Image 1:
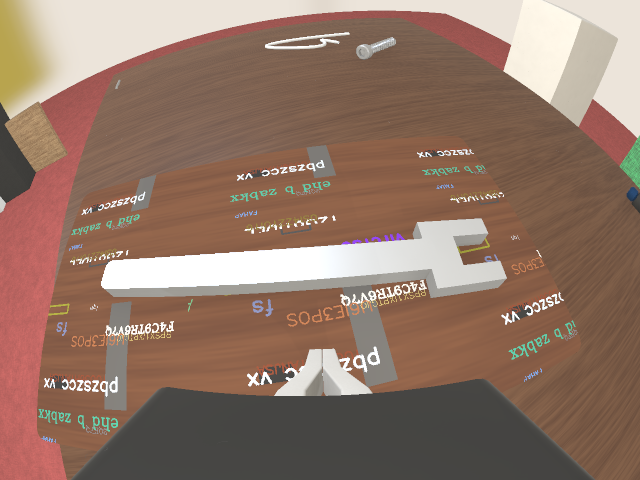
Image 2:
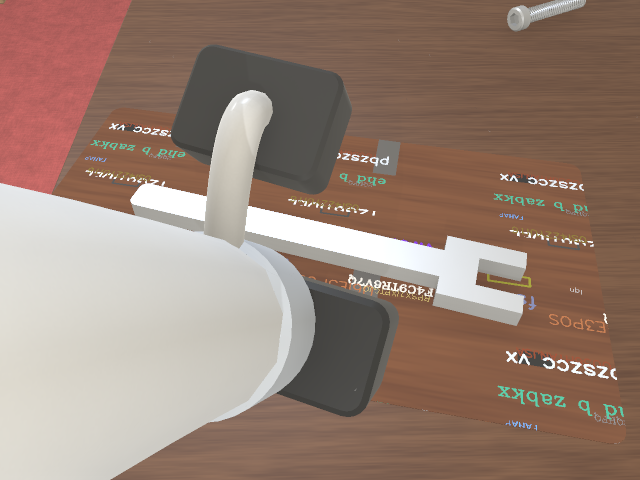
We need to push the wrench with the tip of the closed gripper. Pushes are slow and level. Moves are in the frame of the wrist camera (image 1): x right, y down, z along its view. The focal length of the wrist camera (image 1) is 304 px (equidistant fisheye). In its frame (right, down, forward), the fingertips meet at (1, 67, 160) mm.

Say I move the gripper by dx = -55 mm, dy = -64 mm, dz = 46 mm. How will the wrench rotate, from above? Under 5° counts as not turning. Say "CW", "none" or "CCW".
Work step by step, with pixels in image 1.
The push goes from (322, 361) to (242, 245).
In image 1, it goes mostly up.
The center of mass is at (313, 268).
The push's line passes left of the center of mass.
Pushing up, left of the center of mass, turns it clockwise.
Answer: CW

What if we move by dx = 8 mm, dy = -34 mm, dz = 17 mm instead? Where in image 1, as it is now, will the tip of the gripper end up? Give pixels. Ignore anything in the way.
(336, 296)

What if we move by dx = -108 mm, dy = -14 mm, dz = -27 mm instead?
(121, 339)
